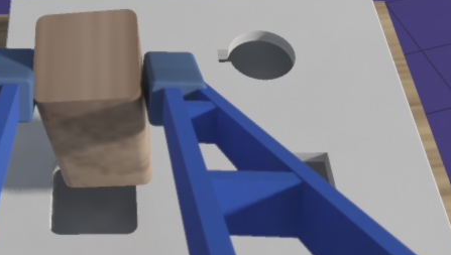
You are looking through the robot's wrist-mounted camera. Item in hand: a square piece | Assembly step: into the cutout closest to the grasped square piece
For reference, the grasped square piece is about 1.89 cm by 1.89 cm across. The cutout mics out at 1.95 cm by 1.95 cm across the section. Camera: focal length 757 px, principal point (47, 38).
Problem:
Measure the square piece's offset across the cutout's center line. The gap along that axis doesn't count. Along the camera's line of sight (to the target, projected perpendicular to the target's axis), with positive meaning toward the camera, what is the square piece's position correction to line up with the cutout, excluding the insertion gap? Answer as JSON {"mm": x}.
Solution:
{"mm": 5}
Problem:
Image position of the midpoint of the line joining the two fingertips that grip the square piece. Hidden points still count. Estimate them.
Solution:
(91, 69)
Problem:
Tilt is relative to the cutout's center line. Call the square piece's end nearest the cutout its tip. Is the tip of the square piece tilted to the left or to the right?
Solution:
The tip is tilted to the right.
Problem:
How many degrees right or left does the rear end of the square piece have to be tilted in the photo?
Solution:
4° right.
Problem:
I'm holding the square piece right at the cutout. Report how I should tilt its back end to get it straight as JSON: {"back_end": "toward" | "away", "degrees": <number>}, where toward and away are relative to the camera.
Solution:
{"back_end": "away", "degrees": 8}
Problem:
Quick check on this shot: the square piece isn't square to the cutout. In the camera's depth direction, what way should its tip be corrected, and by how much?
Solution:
Toward the camera, 8°
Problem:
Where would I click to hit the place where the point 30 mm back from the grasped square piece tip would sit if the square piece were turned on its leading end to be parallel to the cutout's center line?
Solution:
(101, 57)
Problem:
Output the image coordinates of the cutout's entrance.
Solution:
(93, 195)
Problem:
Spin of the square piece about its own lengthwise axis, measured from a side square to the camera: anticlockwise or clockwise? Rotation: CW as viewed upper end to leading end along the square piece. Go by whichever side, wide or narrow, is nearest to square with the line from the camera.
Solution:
clockwise
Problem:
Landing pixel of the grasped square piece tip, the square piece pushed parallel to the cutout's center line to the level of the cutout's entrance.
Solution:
(109, 174)
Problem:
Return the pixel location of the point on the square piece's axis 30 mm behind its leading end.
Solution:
(90, 75)
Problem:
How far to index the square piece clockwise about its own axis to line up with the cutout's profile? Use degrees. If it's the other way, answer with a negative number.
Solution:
-1
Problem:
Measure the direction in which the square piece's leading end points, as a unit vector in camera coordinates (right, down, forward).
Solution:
[0.17, 0.56, 0.81]
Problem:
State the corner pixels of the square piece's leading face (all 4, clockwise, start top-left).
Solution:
(65, 110), (148, 106), (152, 184), (63, 187)
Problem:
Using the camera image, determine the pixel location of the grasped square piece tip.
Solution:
(107, 146)
